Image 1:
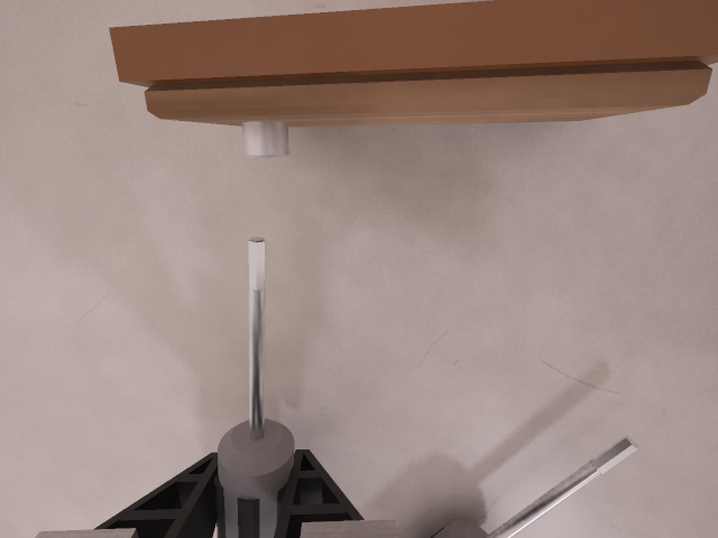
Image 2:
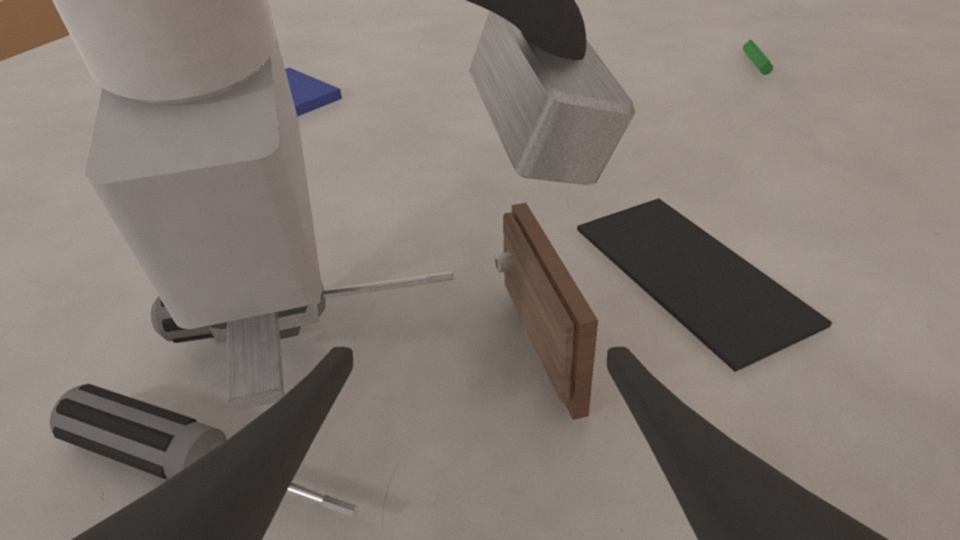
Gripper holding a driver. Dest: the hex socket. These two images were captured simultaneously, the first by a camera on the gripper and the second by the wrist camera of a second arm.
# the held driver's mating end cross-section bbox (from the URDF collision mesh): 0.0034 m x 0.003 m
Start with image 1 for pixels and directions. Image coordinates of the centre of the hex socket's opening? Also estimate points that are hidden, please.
(267, 157)

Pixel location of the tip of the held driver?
(257, 238)

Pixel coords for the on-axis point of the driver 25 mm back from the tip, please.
(257, 351)

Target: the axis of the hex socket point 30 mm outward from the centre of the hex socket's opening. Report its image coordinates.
(282, 326)

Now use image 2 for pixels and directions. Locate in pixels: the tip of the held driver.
(453, 275)

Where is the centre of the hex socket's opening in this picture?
(496, 263)

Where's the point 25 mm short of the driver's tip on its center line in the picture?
(385, 285)

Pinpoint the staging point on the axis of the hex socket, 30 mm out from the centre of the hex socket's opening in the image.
(414, 280)

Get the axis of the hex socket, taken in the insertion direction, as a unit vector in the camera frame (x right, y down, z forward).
[0.97, -0.19, 0.18]

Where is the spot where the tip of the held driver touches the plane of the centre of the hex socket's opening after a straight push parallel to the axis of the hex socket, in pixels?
(492, 267)

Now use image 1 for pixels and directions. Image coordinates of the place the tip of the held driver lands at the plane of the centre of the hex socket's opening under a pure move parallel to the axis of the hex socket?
(248, 156)

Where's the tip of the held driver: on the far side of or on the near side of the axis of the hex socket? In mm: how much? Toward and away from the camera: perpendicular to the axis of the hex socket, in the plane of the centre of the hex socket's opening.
far side, 8.4 mm

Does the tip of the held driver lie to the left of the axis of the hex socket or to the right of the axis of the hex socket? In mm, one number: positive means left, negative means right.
3.1

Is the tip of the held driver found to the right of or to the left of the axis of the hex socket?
left

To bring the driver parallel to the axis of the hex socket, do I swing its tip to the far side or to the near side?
far side

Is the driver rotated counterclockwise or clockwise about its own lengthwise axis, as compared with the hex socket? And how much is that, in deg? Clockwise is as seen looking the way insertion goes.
Hard to tell from this view: probably between 13° clockwise and 15° counterclockwise. I'd look again from closer, or from another side.

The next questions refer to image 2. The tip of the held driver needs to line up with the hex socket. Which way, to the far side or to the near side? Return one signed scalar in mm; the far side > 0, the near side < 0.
-8.9

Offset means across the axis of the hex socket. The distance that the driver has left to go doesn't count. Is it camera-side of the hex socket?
No.
